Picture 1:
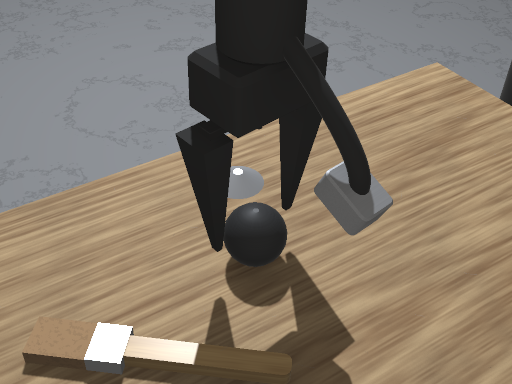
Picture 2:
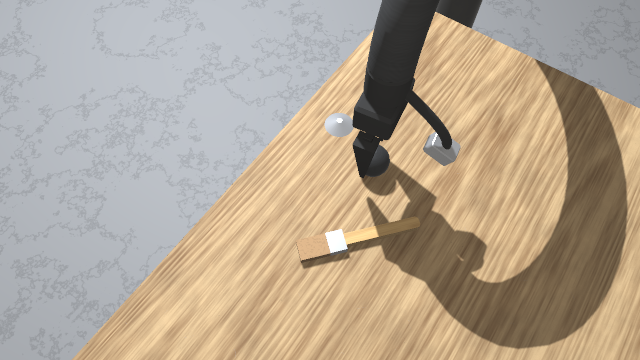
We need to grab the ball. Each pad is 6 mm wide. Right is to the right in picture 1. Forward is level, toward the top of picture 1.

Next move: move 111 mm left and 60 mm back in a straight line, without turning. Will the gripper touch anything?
Yes
